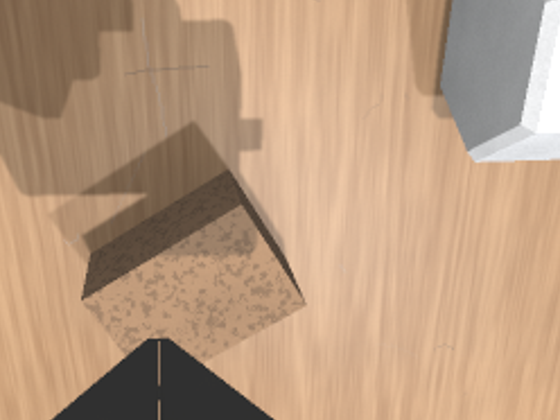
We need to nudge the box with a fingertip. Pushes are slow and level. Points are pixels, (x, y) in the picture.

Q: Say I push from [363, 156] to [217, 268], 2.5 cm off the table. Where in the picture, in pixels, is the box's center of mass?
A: [191, 278]

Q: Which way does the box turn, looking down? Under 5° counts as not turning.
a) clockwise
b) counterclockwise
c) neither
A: c
